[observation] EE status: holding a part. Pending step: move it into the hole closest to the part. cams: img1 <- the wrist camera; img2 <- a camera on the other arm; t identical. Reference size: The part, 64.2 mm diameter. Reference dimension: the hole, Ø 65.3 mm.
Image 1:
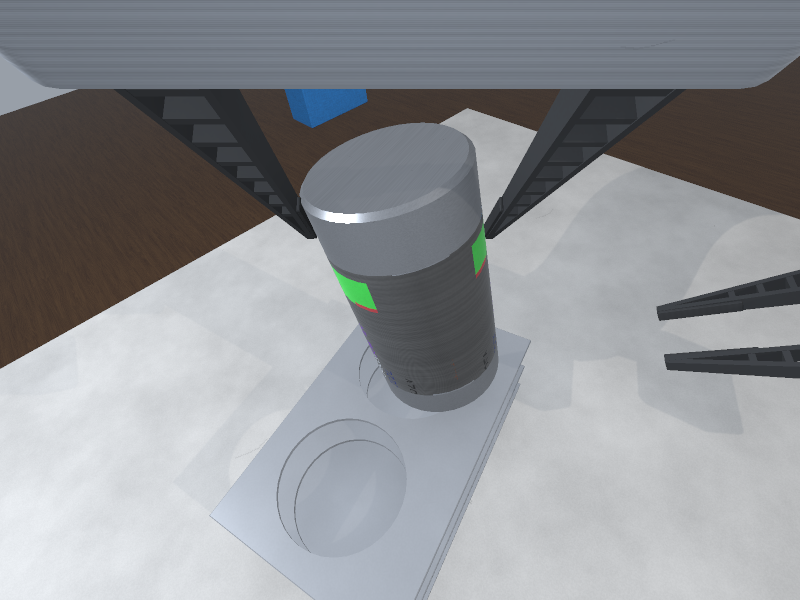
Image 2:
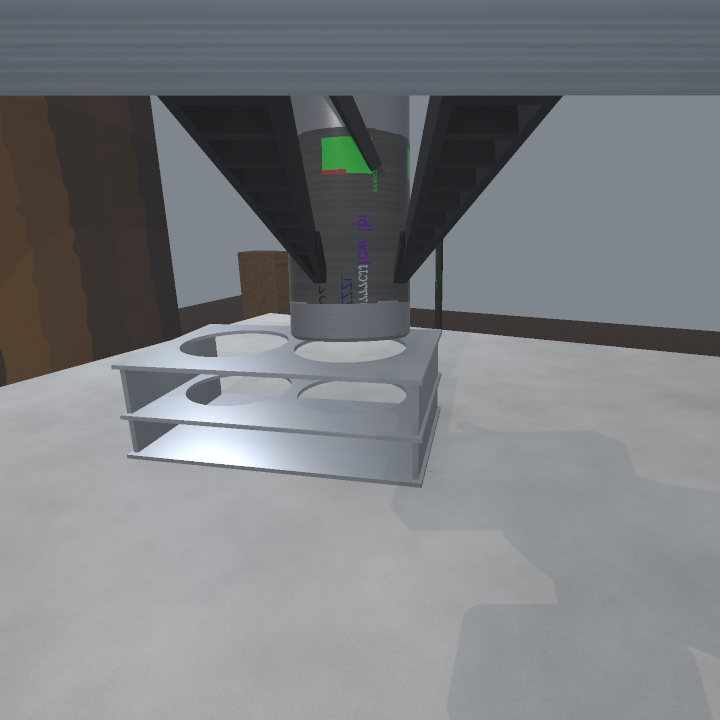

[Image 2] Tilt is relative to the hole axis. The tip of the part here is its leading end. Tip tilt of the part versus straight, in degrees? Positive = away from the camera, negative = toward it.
-8.4°
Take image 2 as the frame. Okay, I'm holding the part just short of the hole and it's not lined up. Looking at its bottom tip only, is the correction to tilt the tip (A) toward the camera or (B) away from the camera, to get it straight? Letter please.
B
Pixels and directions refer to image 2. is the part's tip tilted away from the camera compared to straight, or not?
no
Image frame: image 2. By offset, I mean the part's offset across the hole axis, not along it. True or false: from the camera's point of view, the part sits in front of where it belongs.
True
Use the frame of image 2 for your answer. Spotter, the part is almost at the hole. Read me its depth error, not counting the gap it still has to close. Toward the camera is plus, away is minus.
+16.7 mm
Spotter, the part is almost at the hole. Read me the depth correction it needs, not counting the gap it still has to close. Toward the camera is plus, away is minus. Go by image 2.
-16.7 mm
